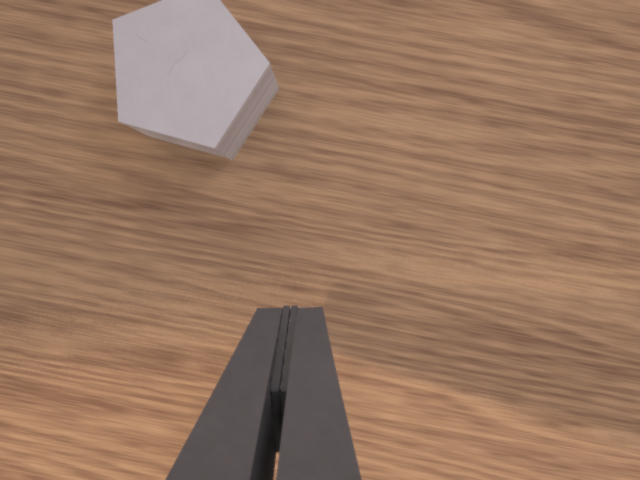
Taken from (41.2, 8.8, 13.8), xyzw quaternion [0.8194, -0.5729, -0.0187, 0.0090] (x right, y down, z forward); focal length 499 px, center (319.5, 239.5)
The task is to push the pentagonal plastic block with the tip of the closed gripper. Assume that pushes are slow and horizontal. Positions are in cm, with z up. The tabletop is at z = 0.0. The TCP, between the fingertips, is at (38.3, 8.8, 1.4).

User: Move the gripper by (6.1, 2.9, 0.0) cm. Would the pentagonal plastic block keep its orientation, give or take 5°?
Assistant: No

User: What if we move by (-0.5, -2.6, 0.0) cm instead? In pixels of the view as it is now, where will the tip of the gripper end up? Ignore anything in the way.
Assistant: (381, 385)

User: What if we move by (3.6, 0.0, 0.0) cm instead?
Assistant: (341, 198)

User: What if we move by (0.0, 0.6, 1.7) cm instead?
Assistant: (259, 339)
